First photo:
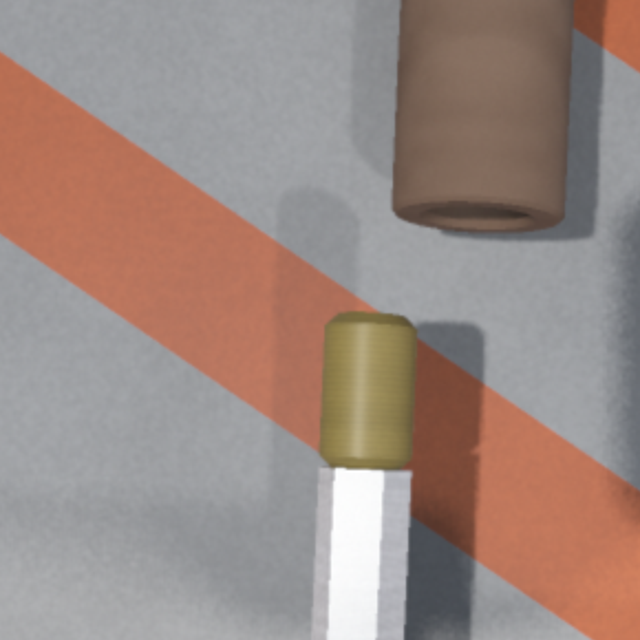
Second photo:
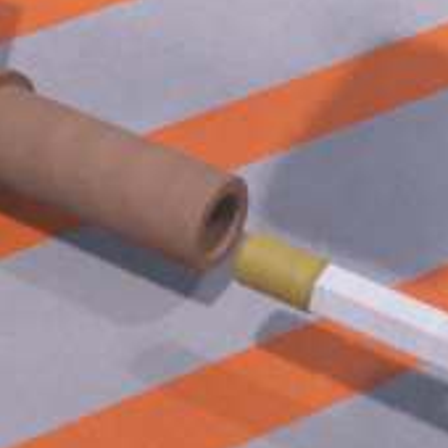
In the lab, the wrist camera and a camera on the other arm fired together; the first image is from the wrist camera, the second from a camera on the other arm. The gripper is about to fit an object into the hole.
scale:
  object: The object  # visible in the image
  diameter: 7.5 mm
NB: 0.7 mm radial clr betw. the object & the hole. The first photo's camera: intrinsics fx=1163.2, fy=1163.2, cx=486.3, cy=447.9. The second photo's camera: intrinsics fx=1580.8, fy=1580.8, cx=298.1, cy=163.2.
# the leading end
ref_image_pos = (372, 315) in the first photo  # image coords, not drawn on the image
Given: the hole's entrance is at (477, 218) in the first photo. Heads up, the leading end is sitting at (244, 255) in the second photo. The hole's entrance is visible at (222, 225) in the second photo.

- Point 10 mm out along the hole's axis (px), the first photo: (472, 334)
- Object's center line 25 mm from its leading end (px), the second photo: (408, 325)
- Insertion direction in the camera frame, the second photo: [-0.85, -0.34, 0.40]
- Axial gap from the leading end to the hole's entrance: 9.5 mm
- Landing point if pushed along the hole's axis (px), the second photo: (185, 230)
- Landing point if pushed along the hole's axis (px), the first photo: (377, 198)
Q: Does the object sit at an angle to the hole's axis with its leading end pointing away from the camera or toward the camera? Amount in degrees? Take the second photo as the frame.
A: 0°
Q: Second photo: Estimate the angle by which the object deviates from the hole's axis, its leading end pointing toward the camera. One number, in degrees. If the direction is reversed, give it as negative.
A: 0
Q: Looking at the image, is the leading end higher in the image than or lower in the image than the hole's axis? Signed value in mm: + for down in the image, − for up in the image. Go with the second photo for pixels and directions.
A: +2.5
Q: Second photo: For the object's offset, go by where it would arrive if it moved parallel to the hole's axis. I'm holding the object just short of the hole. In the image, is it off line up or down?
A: down
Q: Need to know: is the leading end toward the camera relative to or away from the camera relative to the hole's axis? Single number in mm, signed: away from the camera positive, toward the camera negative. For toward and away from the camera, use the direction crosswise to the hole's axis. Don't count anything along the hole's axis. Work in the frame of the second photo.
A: -10.2
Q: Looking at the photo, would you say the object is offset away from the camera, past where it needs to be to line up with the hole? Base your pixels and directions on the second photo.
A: No
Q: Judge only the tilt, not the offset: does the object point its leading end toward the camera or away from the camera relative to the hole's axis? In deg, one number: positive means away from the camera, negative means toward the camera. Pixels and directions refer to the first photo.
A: 0
